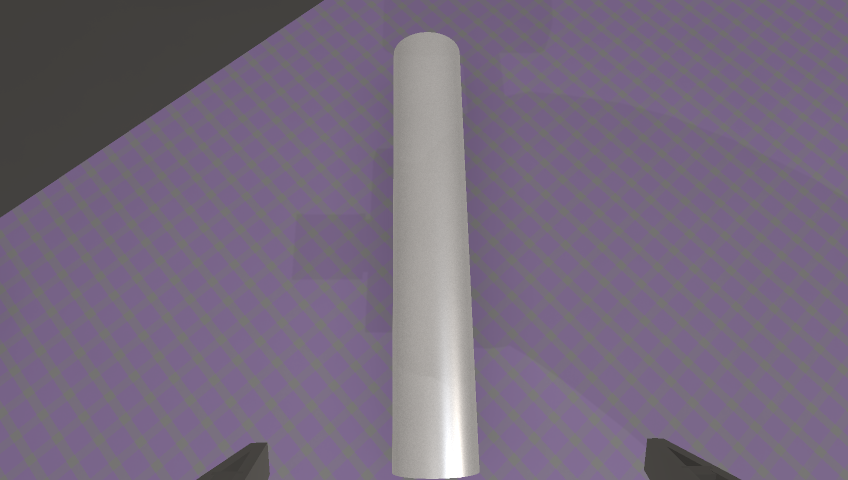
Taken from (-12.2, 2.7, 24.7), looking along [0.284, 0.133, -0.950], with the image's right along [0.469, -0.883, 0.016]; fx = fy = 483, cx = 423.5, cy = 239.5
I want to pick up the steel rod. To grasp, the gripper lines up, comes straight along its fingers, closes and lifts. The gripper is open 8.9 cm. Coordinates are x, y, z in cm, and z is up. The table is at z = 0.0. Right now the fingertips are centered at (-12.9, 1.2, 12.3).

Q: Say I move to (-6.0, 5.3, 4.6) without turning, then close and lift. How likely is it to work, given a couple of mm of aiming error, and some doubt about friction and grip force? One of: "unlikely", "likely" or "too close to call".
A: unlikely

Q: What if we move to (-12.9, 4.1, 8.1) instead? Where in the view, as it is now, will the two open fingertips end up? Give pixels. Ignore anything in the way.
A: (229, 396) and (502, 394)

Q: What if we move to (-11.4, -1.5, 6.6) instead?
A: (405, 437) and (659, 434)
